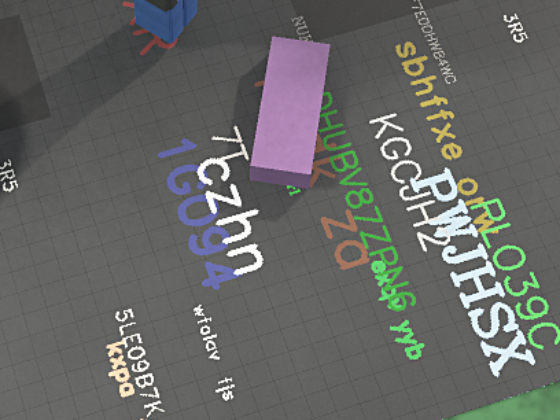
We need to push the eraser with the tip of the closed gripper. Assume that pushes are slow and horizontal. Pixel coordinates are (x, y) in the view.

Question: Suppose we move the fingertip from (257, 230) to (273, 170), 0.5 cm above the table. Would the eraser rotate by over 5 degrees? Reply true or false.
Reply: false
